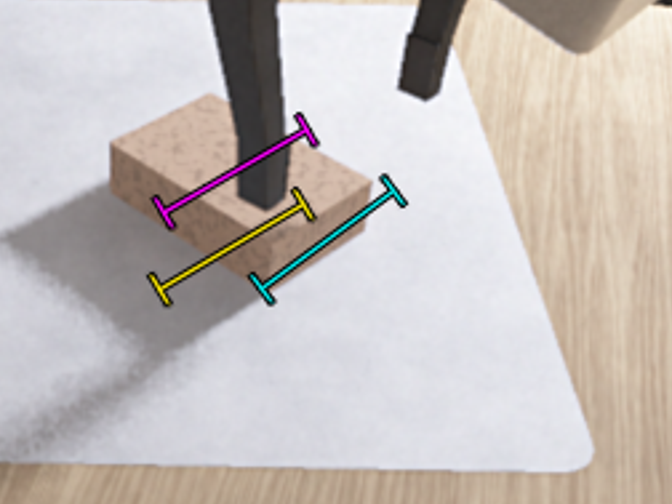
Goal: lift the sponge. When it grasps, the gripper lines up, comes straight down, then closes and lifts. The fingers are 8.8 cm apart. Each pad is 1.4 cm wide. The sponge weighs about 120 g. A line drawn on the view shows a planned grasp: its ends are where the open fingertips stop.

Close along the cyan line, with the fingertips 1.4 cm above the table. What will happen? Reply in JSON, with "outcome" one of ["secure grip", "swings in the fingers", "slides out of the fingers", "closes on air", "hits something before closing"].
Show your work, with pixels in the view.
Open fingertips: (261, 288) and (393, 191)
Way in: clear.
The fingers overlap it by 1.2 cm from their tips.
Width at the pads: 6.0 cm
Once gripped, the pads press on it head-on.
Weight: about 120 g
Center of mass: (237, 186), 4.7 cm horizontally from the middle of where it's gripped
The pads can hold that.
Answer: {"outcome": "secure grip"}
